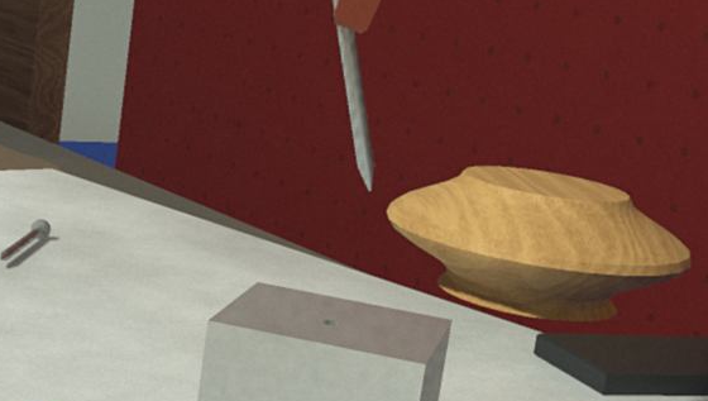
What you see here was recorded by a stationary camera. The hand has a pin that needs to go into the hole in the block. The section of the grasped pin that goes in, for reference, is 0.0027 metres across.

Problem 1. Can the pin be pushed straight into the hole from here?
Not yet. Tilt the pin's upper end 17 deg to the right, pivoting on its bottom. Move the pin 3 mm to the left. Then guide it straight in.
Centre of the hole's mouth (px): (328, 322)
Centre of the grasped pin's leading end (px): (370, 190)
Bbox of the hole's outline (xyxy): [319, 319, 338, 325]
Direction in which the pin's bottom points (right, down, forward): [0.16, 0.97, 0.19]
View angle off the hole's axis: 75 deg
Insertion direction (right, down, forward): [-0.13, 0.97, 0.22]
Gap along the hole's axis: 22 mm
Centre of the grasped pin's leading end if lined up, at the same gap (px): (349, 188)
